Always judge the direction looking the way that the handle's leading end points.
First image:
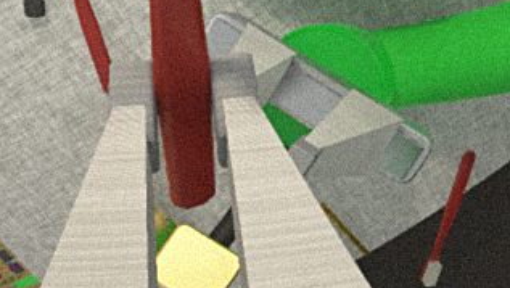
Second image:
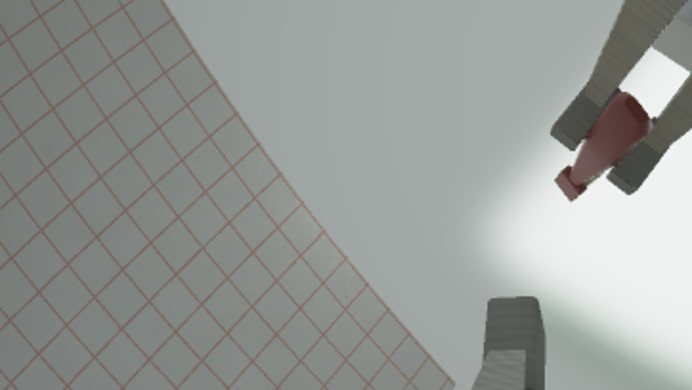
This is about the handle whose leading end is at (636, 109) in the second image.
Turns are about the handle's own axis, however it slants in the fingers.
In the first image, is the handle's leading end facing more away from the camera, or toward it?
Away
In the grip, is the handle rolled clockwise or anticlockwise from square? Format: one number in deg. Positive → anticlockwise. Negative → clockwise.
+15
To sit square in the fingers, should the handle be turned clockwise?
Yes
